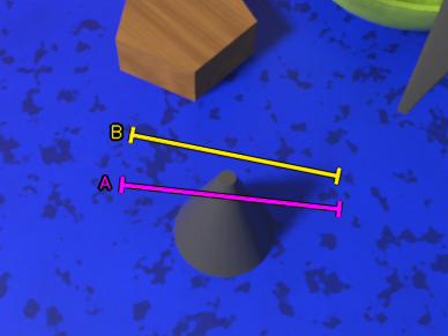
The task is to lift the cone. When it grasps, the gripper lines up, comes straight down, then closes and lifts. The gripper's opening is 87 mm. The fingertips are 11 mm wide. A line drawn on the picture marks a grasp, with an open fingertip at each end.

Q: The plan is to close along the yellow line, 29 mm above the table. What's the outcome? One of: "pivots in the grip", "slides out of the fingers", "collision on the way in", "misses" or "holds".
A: misses
